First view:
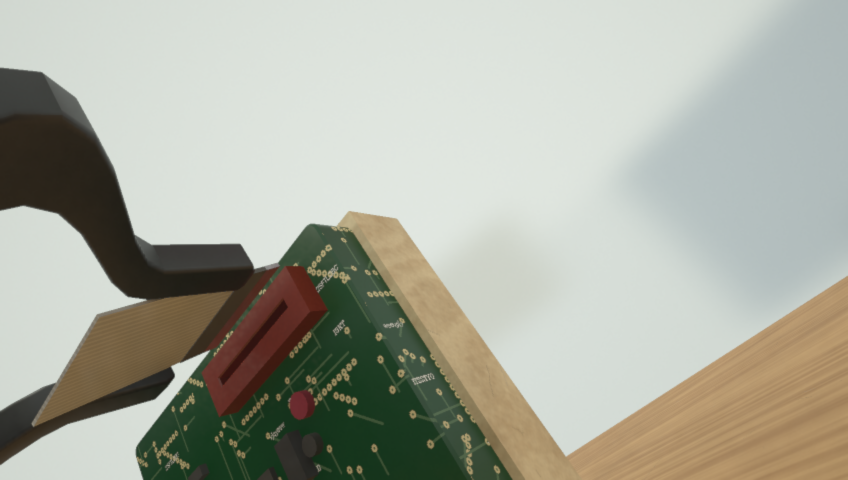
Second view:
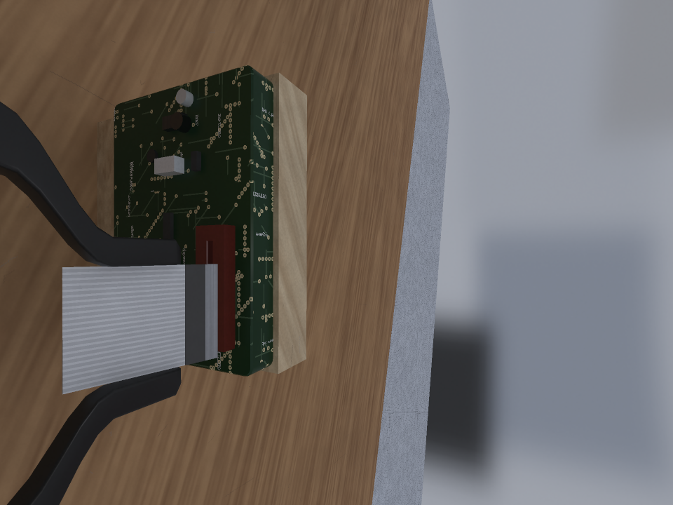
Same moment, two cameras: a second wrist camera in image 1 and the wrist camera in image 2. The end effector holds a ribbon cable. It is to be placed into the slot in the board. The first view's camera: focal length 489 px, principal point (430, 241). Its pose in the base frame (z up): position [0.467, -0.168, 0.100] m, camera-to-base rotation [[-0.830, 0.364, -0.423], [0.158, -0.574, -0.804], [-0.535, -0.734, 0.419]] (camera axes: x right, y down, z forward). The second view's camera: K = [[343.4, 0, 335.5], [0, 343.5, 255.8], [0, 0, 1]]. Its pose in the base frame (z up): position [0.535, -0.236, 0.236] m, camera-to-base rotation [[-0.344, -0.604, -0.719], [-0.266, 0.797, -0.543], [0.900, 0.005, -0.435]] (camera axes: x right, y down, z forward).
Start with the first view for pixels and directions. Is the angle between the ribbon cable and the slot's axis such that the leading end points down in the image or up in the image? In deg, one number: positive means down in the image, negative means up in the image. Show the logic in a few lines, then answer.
Leading end at (245, 306)
30 mm back along its center line: (113, 355)
If it were straight, that would be at (93, 315)
The difference has a component of 41.8 px down in the image
At about 5.97 px/mm, that's 41.8 / 5.97 = 7.0 mm
Its back end leans asin(7.0 / 30) = 13° that way, so its leading end points up in the image
So: -13

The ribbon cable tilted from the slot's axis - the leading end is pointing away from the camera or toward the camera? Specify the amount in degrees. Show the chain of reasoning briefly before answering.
If it were straight, the ribbon cable would be seen about 55° from end-on
It's seen about 46° from end-on
Its back end leans 55 - 46 = 9° toward the camera, so its leading end points away from the camera
So: Away, 9°

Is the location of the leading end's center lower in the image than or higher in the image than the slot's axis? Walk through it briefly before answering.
Leading end at (245, 306), slot at (250, 344)
Gap along the axis ≈ 2.5 mm
Pushed straight in, it lands at (255, 306)
Its miss has a component of 37.9 px up in the image
Scale that way ≈ 4.45 px/mm
Offset = 37.9 / 4.45 = 8.5 mm
So: Higher
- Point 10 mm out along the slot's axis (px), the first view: (209, 350)
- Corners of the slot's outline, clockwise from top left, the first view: (282, 299), (286, 307), (221, 386), (218, 378)
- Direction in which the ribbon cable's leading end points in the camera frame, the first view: [0.39, -0.15, 0.91]
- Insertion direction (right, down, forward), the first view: [0.56, 0.06, 0.82]
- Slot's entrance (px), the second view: (209, 287)
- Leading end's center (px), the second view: (216, 310)
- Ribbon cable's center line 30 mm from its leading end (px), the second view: (103, 325)
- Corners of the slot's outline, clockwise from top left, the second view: (207, 241), (211, 241), (211, 334), (206, 333)
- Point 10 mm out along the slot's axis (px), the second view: (183, 290)
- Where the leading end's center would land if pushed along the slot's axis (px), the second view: (222, 309)

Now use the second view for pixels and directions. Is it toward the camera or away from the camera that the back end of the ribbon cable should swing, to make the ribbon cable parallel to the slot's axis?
Toward

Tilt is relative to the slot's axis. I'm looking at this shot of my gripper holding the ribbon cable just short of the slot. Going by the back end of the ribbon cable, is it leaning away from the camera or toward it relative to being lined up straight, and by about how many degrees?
Away from the camera, 16°
